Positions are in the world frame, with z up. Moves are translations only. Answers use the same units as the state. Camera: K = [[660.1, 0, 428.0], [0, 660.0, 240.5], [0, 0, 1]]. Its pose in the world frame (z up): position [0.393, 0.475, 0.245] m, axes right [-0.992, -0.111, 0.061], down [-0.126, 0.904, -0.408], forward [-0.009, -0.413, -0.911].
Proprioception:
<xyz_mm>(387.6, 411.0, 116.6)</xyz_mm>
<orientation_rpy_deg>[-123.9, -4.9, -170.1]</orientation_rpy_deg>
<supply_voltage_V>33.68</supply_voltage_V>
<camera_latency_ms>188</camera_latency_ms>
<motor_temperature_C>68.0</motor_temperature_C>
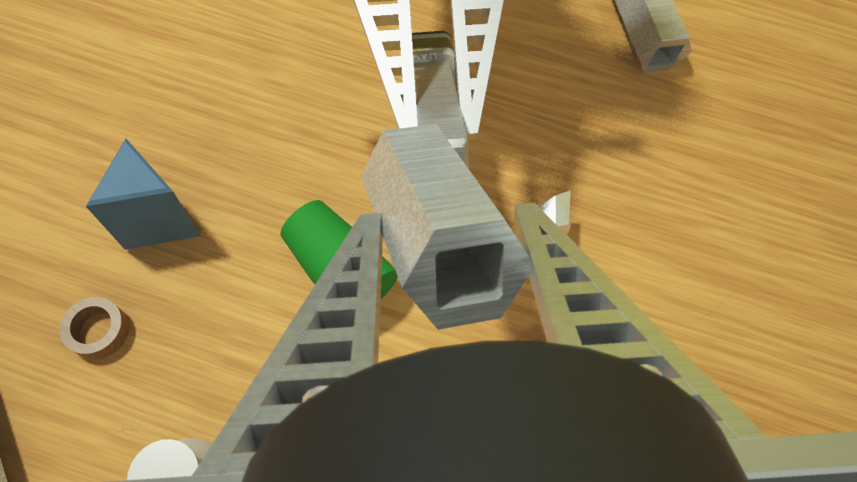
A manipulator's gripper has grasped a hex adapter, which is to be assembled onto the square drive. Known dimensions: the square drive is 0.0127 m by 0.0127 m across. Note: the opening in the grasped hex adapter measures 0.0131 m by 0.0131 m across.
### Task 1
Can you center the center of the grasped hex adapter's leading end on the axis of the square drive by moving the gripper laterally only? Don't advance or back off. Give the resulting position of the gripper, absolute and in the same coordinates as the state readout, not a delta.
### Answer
(379.0, 410.6, 115.7)
